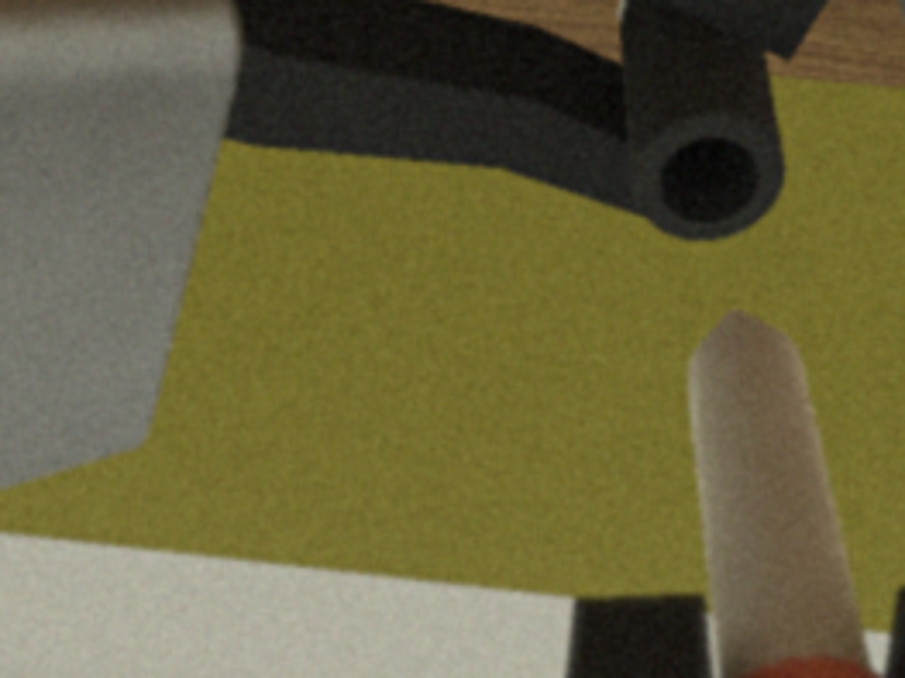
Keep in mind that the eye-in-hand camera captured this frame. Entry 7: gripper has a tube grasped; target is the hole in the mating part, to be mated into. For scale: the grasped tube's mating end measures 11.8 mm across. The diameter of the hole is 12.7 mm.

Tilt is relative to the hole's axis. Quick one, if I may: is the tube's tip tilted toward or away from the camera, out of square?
Away
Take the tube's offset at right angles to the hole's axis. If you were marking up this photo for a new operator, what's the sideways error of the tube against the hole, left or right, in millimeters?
Right, 0.9 mm
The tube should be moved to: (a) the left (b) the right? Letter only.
a
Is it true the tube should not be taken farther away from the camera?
No
